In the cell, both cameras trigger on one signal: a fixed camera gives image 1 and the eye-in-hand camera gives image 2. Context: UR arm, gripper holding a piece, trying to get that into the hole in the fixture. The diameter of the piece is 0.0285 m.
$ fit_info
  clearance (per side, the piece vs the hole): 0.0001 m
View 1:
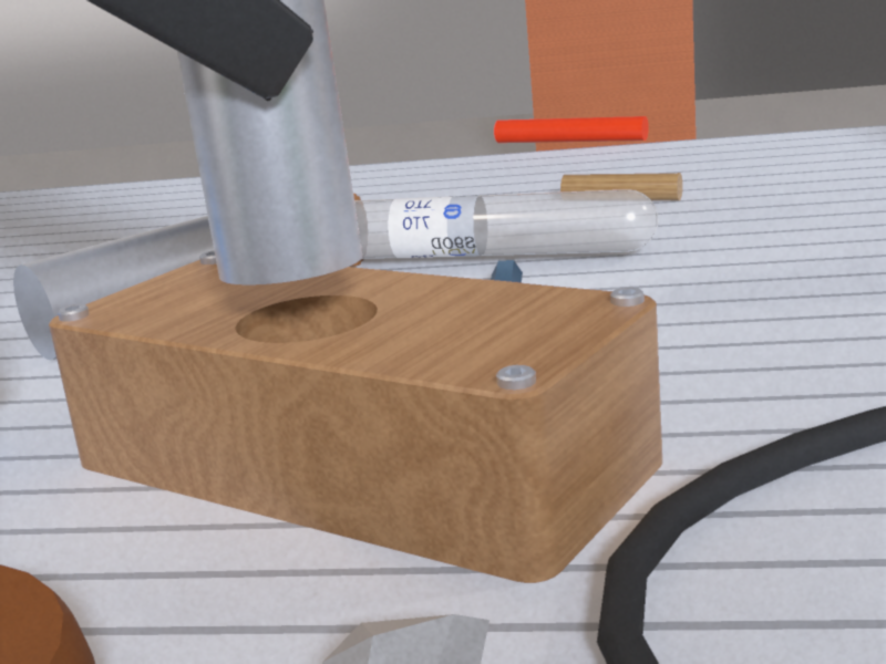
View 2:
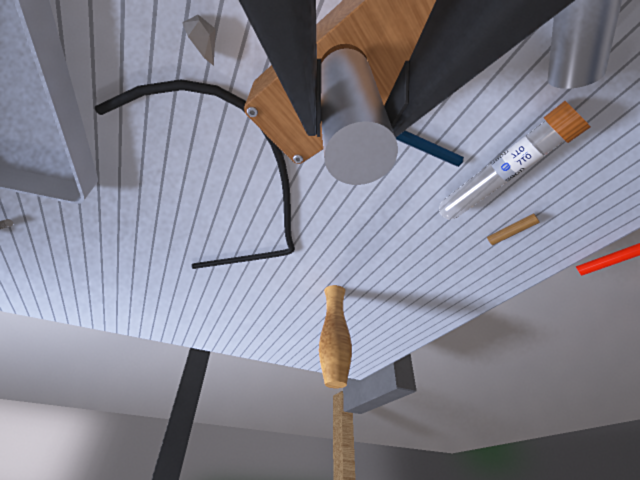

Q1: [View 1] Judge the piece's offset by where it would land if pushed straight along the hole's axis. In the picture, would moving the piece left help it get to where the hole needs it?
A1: No
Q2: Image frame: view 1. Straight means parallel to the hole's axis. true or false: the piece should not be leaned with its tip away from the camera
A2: false
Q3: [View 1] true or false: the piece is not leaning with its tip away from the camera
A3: true
